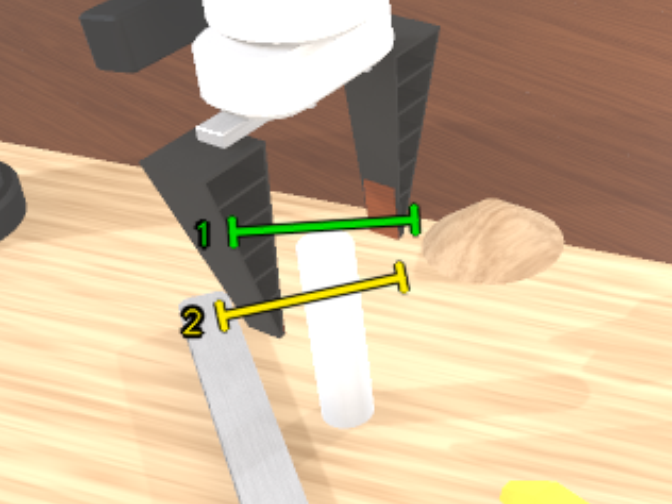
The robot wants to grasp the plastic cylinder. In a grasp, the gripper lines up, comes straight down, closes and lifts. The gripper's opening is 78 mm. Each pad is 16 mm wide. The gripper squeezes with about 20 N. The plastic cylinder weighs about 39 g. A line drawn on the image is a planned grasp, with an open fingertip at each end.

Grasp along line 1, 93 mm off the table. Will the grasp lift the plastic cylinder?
No.
